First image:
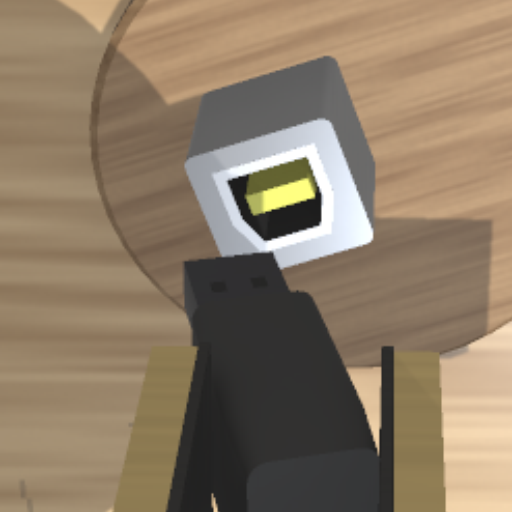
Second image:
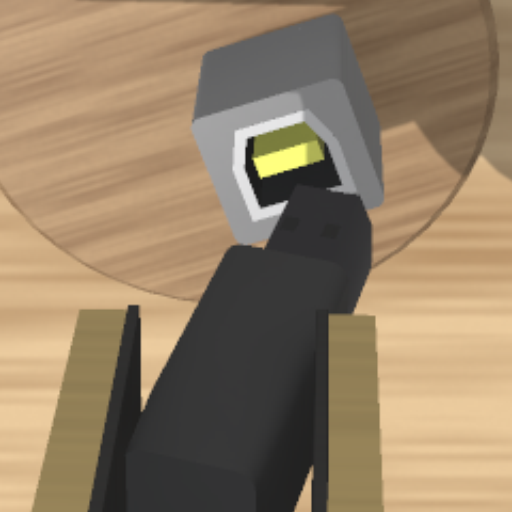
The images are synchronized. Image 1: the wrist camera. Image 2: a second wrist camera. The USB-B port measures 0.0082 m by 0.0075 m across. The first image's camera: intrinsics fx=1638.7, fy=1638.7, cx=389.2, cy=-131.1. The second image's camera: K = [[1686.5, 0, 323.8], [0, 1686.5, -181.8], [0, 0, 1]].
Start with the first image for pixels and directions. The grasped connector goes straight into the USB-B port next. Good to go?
Not yet. Tilt the grasped connector's tail end 15° left and 7° farther from the camera, pivoting on its tip. Turn it 20° counterclockwise, as seen from its tail end. Shift the grasped connector 3.5 mm right and 2.3 mm closer to the camera. Then push it straight in.
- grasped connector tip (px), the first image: [228, 292]
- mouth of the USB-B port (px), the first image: [279, 201]
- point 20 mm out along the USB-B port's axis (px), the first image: [264, 320]
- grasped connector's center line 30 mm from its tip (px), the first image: [299, 486]
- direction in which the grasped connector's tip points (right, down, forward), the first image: [-0.27, -0.23, 0.94]
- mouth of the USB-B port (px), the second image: [288, 163]
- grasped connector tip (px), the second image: [328, 223]
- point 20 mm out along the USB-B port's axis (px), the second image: [282, 286]
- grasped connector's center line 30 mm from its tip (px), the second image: [213, 473]
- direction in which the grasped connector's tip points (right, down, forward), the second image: [0.27, -0.38, 0.88]
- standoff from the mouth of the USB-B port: 13.1 mm
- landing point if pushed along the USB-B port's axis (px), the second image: [328, 147]
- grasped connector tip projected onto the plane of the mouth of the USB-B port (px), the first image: [241, 216]
